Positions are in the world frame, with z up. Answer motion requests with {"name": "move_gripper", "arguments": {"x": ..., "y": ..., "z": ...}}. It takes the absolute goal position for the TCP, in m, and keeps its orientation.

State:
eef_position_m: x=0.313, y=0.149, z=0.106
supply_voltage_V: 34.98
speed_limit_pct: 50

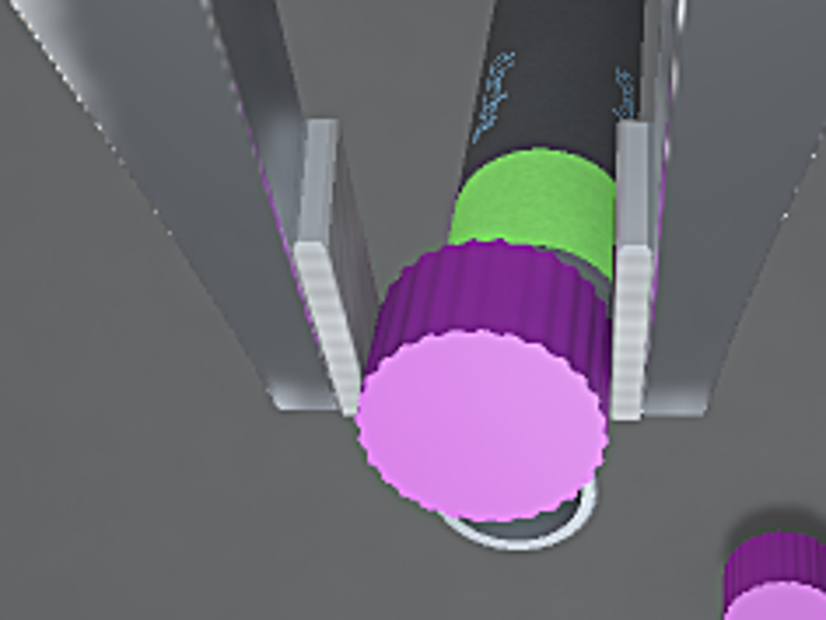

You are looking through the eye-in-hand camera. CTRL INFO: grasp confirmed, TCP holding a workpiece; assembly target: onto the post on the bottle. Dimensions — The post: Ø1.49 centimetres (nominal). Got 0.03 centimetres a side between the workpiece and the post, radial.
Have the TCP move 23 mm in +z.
{"name": "move_gripper", "arguments": {"x": 0.313, "y": 0.149, "z": 0.129}}
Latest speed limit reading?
50%
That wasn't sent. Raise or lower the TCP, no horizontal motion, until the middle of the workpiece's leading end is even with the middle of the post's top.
{"name": "move_gripper", "arguments": {"x": 0.313, "y": 0.149, "z": 0.106}}
